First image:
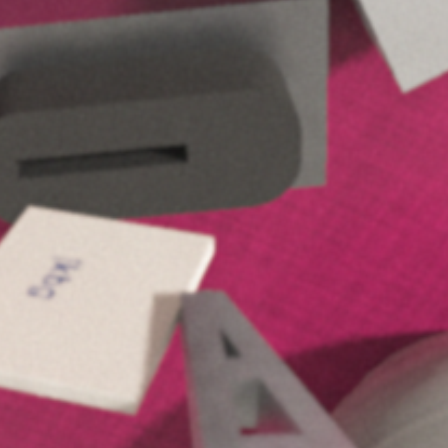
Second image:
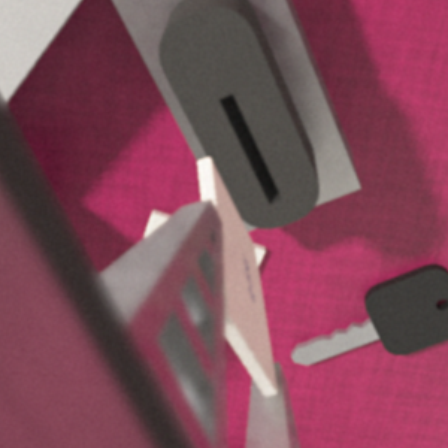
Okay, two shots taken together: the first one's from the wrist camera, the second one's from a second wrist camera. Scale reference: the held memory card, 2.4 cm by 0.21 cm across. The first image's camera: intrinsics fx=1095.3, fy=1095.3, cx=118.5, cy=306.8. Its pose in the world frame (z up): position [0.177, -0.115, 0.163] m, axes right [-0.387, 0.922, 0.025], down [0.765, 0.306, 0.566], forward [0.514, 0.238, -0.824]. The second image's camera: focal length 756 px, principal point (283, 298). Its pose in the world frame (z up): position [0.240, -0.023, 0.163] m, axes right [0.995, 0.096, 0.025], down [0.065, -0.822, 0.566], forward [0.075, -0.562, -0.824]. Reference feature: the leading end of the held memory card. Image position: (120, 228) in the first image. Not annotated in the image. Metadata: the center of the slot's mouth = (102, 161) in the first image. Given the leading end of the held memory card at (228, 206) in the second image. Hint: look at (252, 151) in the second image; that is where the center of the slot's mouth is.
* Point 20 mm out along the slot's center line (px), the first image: (104, 231)
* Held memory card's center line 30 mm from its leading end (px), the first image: (29, 372)
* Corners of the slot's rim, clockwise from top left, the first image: (15, 160), (187, 143), (188, 162), (18, 179)
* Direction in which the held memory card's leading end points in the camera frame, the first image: [0.31, -0.55, 0.77]
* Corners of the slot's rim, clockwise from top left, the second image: (218, 99), (232, 93), (282, 199), (269, 205)
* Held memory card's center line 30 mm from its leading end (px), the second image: (247, 349)
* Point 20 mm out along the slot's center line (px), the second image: (251, 196)
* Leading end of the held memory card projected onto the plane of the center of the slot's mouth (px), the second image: (232, 148)
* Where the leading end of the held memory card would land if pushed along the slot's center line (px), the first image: (115, 139)

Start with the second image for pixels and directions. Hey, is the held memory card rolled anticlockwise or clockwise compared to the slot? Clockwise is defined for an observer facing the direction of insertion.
Clockwise

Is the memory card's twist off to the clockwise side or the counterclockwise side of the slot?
clockwise

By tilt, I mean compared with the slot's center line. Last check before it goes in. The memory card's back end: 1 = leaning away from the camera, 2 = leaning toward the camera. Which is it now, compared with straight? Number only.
1

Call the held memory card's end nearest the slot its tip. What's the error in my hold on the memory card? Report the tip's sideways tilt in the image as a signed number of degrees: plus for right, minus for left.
-8°

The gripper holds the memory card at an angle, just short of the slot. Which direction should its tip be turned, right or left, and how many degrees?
Right, 8 degrees

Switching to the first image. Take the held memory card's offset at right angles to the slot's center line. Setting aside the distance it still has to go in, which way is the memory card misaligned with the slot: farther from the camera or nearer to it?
Nearer
